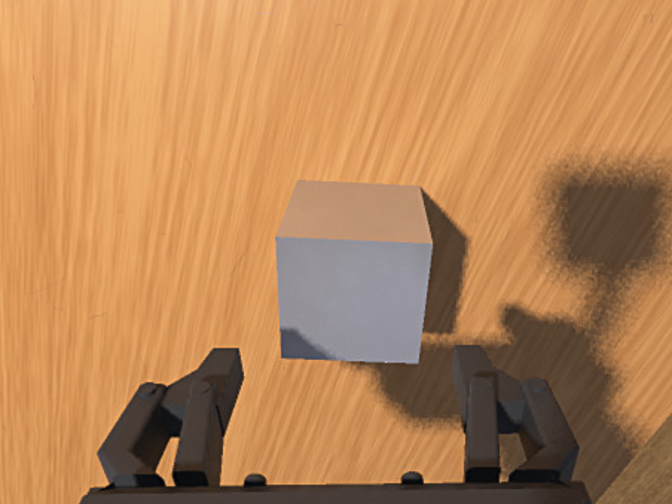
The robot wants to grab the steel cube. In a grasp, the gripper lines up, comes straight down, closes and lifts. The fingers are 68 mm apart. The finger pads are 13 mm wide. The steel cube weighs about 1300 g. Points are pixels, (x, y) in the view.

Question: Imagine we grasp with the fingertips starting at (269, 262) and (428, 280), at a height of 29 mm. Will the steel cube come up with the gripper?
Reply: Yes.
